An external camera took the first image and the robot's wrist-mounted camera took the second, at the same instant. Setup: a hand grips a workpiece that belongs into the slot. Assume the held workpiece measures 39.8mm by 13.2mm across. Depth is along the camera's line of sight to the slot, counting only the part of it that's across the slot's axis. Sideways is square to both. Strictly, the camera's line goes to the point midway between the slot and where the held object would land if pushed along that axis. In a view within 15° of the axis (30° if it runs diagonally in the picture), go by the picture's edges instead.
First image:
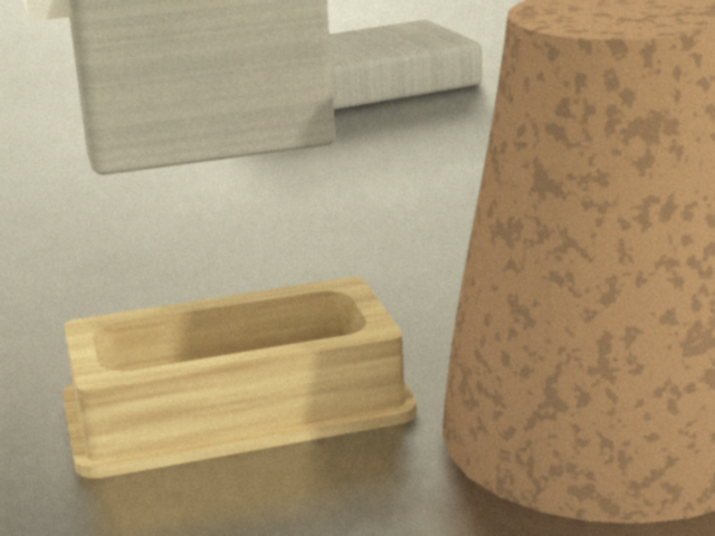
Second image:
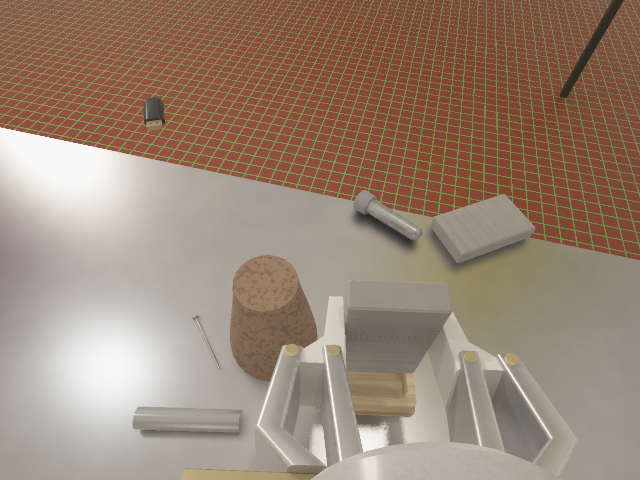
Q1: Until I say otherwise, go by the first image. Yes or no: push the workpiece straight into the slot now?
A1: Yes. It's lined up and straight, so slide it straight in.
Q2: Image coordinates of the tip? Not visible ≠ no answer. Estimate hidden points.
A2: [211, 149]
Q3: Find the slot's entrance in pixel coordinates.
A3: [229, 328]
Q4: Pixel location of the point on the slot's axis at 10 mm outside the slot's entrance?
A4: [224, 276]
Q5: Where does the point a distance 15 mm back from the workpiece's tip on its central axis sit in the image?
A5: [203, 60]
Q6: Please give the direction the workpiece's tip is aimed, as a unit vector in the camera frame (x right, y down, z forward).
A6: [0.05, 0.92, 0.39]
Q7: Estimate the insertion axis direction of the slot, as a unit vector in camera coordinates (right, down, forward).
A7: [0.05, 0.92, 0.39]
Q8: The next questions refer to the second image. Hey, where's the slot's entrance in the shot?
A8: [367, 379]
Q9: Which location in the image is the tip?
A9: [375, 359]
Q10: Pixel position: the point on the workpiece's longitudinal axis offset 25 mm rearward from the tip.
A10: [382, 340]
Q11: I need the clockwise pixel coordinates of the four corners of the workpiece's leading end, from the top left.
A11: [338, 347], [410, 350], [413, 372], [338, 369]
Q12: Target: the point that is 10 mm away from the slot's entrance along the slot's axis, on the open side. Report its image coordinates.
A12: [369, 373]
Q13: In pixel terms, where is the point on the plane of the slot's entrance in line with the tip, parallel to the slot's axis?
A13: [367, 380]
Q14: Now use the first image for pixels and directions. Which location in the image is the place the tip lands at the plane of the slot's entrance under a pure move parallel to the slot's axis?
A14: [228, 328]
